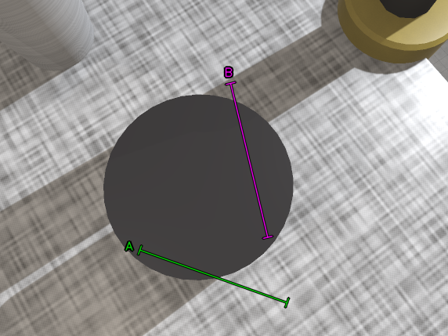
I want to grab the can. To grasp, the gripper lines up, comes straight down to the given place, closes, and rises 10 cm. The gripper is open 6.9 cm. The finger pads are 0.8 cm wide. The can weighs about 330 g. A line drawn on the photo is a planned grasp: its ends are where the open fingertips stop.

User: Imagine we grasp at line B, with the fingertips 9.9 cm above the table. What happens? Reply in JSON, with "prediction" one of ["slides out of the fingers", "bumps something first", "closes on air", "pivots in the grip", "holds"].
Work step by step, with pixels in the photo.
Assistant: Open fingertips: [230, 83] and [267, 237]
Way in: a finger hits the can at [263, 237].
Answer: {"prediction": "bumps something first"}
